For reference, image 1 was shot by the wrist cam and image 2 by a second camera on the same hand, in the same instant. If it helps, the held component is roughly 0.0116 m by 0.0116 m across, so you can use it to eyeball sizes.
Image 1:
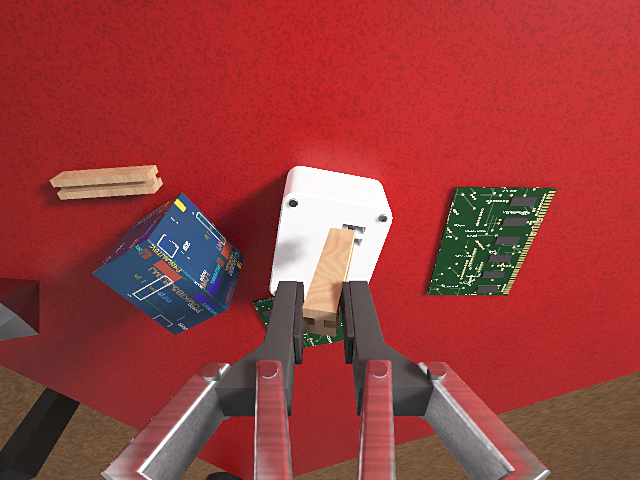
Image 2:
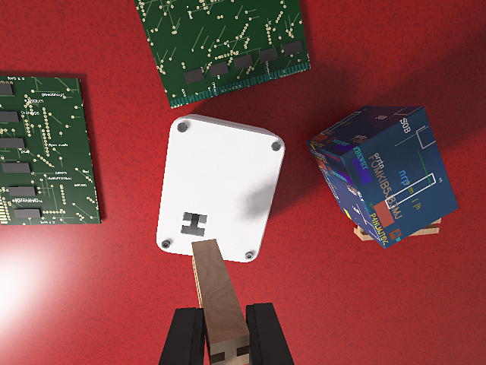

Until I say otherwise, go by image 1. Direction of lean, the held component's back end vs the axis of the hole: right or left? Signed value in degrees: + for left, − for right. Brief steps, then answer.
Leading end at (342, 239)
50 mm back along its center line: (321, 316)
If it were straight, that would be at (349, 321)
The difference has a component of 27.8 px left
At about 2.87 px/mm, that's 27.8 / 2.87 = 9.7 mm
Its back end leans asin(9.7 / 50) = 11° that way, so its leading end points right
Answer: 11
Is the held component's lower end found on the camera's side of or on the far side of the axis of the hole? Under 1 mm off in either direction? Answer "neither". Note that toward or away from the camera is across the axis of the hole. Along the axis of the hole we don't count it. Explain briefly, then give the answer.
Image 1: leading end at (342, 239), hole at (351, 235)
Image 2: leading end at (204, 250), hole at (194, 224)
Let g be the gap along the axis, d the offset away from image 1's camera, and s the offset to the right in image 1
s ≈ -4.7 mm
In image 1 it looks 1.2 mm out along the axis: 0.57 g + 0.82 d + 0.02 s = 1.2
In image 2 it looks 11.4 mm out along the axis: 0.45 g - 0.83 d + 0.32 s = 11.4
Solving: g = 13.8 mm, d = -8.0 mm
Answer: camera's side
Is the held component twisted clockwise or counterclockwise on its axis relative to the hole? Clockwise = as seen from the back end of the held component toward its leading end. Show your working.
Across its leading end, its midline runs from (330, 238) to (354, 240)
Matched to the hole, that would run from (330, 236) to (354, 242)
So it's rolled about 12° counterclockwise
Answer: counterclockwise
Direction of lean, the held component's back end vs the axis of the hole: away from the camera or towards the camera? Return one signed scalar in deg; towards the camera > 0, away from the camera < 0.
4
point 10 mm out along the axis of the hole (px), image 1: (352, 246)
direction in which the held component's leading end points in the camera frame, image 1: [0.20, -0.54, 0.82]
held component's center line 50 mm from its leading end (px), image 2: (228, 344)
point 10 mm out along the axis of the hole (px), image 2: (192, 233)
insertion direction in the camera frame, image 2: [-0.09, -0.29, 0.95]
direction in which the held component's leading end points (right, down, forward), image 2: [-0.28, -0.32, 0.91]
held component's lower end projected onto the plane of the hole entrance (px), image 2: (205, 236)
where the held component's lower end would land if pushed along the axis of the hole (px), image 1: (340, 223)
